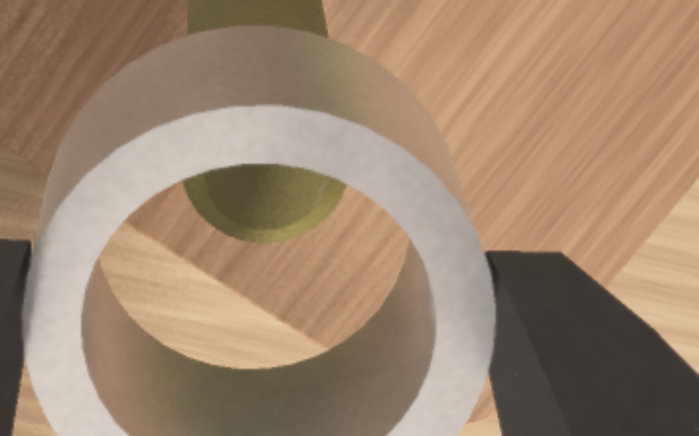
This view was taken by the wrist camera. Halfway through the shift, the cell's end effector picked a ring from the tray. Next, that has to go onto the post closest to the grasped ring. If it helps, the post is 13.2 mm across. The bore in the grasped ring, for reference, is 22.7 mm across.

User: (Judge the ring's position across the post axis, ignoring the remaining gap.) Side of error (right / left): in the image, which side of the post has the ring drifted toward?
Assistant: Left
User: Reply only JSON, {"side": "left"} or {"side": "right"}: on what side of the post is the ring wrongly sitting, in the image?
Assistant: {"side": "left"}
